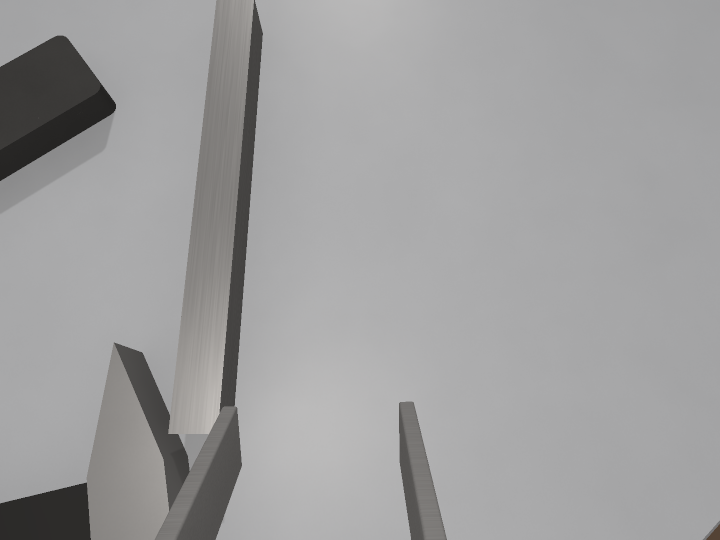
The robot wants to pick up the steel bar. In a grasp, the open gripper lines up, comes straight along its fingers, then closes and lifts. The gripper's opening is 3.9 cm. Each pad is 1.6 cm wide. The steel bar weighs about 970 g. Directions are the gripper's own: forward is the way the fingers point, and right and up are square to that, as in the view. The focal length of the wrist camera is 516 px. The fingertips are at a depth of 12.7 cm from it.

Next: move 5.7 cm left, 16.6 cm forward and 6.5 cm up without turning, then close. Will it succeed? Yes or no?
Yes

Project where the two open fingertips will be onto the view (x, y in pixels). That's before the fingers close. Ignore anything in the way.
(189, 161) and (263, 159)

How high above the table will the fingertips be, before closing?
0.8 cm

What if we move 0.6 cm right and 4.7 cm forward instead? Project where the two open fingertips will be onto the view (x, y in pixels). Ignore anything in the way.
(288, 360) and (405, 357)

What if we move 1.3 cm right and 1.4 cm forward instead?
(299, 405) and (442, 401)
